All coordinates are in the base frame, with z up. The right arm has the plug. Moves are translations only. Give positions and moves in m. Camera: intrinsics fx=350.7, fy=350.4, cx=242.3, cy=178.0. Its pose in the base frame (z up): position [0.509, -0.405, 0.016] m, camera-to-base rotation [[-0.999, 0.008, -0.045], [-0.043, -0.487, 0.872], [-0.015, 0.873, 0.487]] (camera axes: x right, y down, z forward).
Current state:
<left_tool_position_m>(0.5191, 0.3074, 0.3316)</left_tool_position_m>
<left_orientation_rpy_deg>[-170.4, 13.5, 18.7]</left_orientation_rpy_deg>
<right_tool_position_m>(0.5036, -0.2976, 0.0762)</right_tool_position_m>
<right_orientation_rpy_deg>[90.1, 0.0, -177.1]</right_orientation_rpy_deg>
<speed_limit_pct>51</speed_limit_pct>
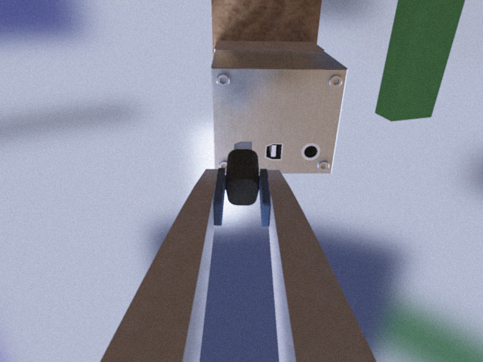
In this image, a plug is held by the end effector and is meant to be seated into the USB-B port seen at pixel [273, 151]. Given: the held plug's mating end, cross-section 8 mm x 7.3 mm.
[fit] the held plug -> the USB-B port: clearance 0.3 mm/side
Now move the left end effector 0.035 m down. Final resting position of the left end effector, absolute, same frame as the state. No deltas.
(0.5191, 0.3074, 0.2966)
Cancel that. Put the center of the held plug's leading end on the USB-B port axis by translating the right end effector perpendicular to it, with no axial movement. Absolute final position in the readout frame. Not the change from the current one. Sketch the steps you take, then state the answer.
Now at (0.5036, -0.2976, 0.0762)
Move by (-0.0172, -0.0003, 0.0153)
x: 0.5036 - 0.0172 = 0.4864
y: -0.2976 - 0.0003 = -0.2979
z: 0.0762 + 0.0153 = 0.0915
So: (0.4864, -0.2979, 0.0915)
